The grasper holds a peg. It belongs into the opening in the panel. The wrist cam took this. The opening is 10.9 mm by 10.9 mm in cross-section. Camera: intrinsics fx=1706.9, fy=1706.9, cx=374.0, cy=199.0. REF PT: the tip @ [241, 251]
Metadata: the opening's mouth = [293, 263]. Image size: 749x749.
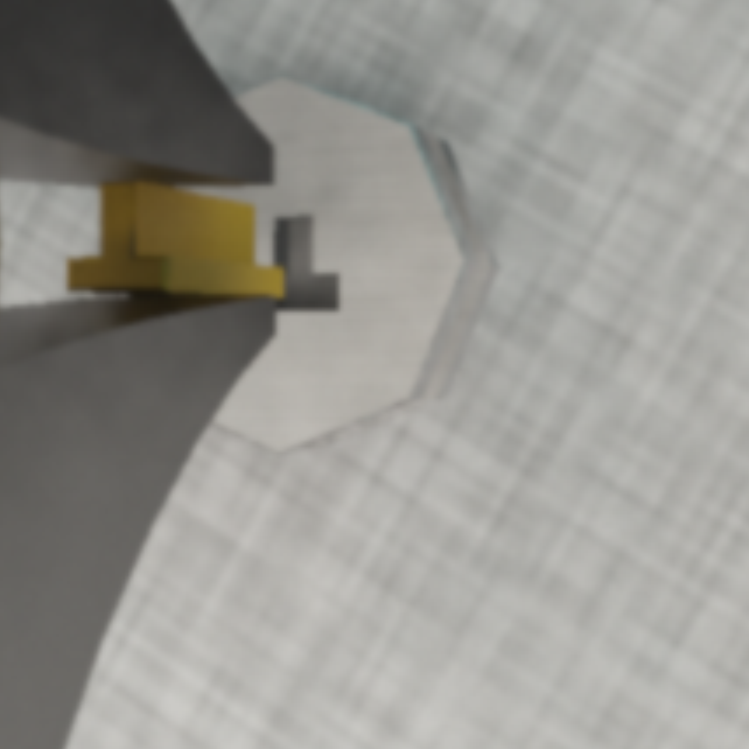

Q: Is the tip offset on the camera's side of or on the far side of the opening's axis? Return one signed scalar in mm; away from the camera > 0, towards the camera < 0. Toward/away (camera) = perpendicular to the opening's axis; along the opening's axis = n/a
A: -0.3

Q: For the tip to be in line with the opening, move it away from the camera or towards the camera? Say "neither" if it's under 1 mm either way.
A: neither
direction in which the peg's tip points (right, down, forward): [0.27, 0.07, 0.96]
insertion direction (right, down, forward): [0.27, 0.08, 0.96]
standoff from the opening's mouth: 18.5 mm
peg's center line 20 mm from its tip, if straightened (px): [166, 241]
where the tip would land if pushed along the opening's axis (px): [296, 259]
